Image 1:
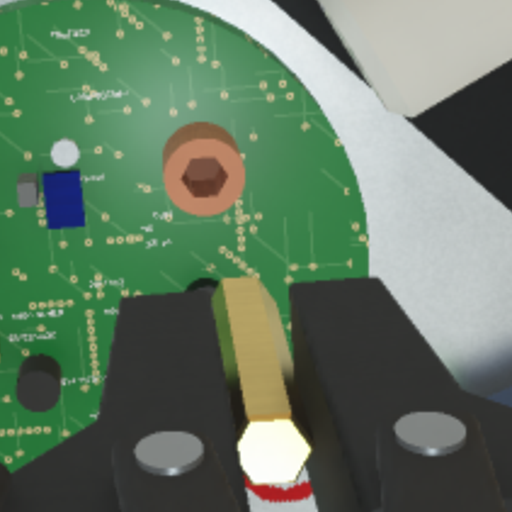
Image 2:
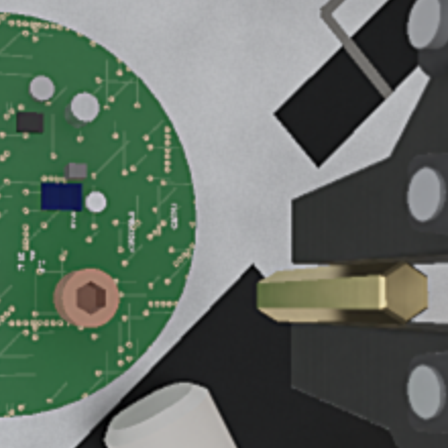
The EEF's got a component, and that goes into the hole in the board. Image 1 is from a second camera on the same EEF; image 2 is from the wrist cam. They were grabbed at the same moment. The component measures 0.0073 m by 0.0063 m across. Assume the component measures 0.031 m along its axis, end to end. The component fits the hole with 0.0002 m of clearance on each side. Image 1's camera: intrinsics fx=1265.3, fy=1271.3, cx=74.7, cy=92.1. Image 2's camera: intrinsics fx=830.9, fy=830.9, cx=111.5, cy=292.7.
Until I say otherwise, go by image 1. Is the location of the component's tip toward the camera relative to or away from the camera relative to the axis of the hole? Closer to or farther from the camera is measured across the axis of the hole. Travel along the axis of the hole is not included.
Toward
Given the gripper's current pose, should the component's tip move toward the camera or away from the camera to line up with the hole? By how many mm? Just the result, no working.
Away, 9.9 mm
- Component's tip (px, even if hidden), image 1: (240, 304)
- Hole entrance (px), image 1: (204, 177)
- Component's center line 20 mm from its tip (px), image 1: (259, 391)
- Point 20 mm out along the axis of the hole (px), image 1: (213, 220)
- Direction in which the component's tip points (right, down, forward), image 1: [0.04, -0.23, 0.97]
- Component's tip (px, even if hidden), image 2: (275, 295)
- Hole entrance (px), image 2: (91, 298)
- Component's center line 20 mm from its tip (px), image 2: (352, 293)
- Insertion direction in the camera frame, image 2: [-0.27, 0.01, 0.96]
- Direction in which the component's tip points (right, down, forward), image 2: [-0.28, 0.02, 0.96]
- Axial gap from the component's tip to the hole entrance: 72.3 mm
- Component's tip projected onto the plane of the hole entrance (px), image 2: (133, 297)
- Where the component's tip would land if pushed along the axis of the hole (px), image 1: (198, 118)
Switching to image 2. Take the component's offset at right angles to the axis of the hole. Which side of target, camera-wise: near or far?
Far.
